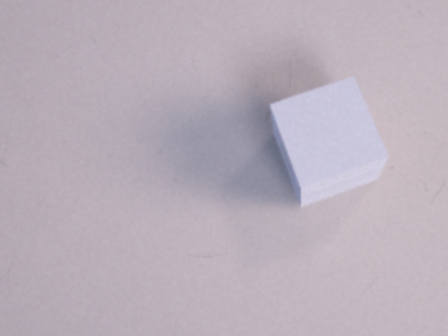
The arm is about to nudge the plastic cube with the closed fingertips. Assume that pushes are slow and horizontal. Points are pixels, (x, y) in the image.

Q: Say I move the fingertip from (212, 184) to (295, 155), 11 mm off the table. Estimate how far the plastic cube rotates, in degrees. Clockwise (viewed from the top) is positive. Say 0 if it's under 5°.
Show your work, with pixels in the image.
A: In the image, it goes mostly right.
The center of mass is at (326, 144).
The push's line passes through the center of mass.
Pushing right, through the center of mass, slides it with almost no turn.
Answer: 0
